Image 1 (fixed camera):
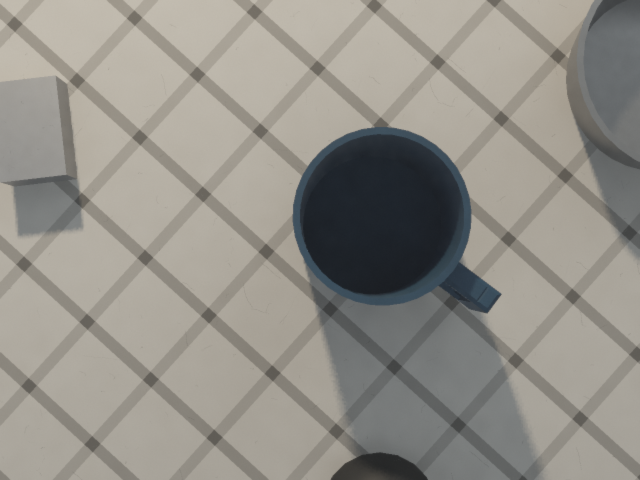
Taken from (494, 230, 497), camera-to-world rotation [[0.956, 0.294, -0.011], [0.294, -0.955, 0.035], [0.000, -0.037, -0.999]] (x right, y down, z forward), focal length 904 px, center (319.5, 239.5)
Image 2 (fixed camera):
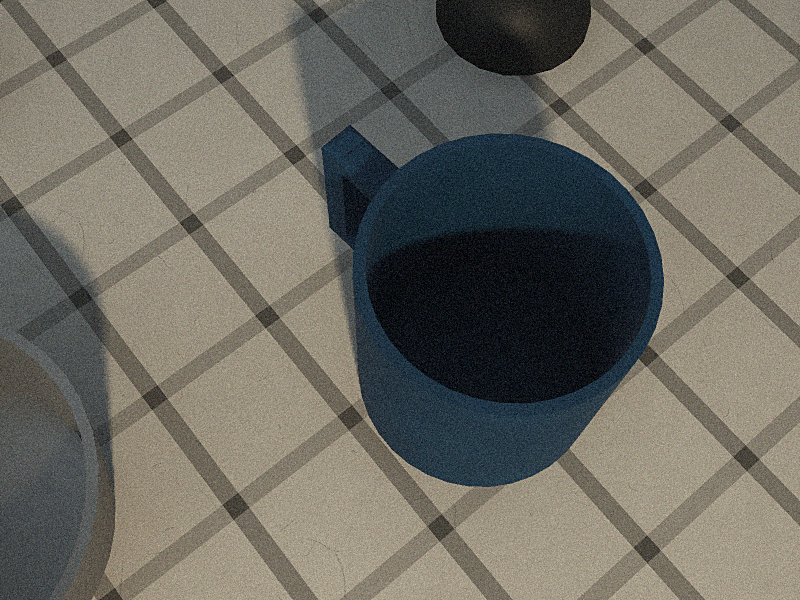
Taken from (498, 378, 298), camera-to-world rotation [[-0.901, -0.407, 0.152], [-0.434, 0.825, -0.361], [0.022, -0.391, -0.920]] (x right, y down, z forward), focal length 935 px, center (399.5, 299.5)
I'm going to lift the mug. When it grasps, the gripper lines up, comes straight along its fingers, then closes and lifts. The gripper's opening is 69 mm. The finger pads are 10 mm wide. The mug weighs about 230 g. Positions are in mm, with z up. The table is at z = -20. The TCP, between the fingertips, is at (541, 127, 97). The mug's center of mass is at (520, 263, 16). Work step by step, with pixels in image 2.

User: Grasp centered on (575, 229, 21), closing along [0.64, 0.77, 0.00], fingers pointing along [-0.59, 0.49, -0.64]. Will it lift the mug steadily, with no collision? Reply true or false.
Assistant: Open fingertips: (274, 203) and (458, 132)
Their height above the table: 41 mm
Way in: clear.
The fingers overlap it by 1 mm from their tips.
They only catch its edge, so the first finger pushes it aside.
Answer: false
